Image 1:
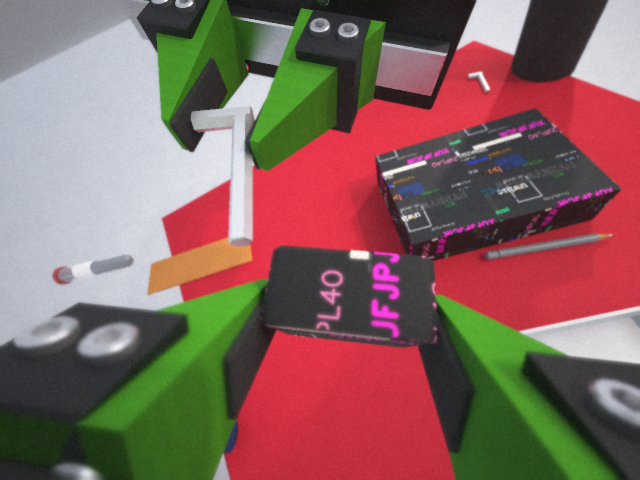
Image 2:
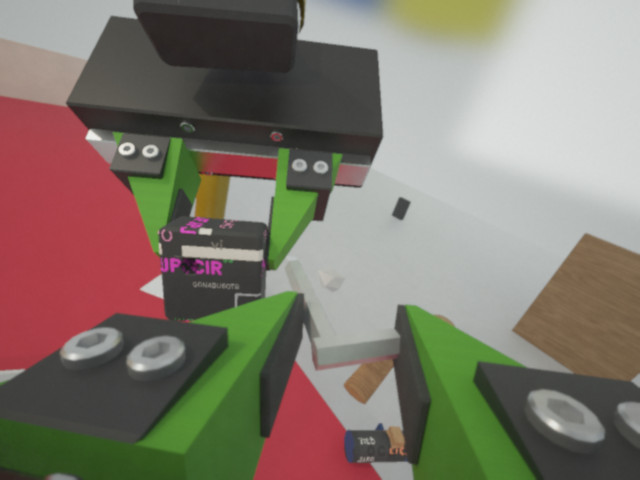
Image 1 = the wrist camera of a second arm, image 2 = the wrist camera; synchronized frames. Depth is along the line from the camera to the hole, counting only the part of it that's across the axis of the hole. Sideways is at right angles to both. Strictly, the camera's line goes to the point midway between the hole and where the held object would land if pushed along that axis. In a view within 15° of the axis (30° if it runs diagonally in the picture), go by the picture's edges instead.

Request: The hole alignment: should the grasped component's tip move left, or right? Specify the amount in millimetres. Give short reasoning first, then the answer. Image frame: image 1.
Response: Tip at [240, 243], hole at [379, 269]
Gap along the axis ≈ 2.8 mm
Pushed straight in, it lands at [238, 253]
Its miss has a component of 142.3 px left
Scale that way ≈ 4.15 px/mm
Offset = 142.3 / 4.15 = 34.3 mm
So: right, 34.3 mm

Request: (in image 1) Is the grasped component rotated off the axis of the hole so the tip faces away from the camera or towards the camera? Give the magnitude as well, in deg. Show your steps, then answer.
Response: Tip at [240, 243]
30 mm back along its center line: [242, 146]
If it were straight, that would be at [262, 145]
The difference has a component of 2.6 px away from the camera
At about 2.39 px/mm, that's 2.6 / 2.39 = 1.1 mm
Its tail end leans asin(1.1 / 30) = 2° that way, so its tip points towards the camera
So: towards, 2 degrees

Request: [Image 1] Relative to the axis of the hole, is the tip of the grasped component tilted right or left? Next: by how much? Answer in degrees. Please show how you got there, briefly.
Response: Tip at [240, 243]
30 mm back along its center line: [242, 146]
If it were straight, that would be at [262, 145]
The difference has a component of 21.2 px left
At about 3.53 px/mm, that's 21.2 / 3.53 = 6.0 mm
Its tail end leans asin(6.0 / 30) = 12° that way, so its tip points right
So: right, 12 degrees

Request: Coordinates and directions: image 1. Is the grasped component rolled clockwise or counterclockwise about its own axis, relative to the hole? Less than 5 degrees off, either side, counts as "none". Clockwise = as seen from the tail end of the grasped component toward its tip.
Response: none
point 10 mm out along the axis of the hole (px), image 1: [380, 231]
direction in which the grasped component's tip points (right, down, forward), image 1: [0.09, 0.92, -0.39]
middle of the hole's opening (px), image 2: [189, 266]
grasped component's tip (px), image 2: [293, 267]
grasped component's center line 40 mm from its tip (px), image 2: [327, 348]
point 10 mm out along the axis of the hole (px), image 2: [176, 279]
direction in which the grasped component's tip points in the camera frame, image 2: [-0.26, -0.32, 0.91]
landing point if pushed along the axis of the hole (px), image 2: [293, 263]
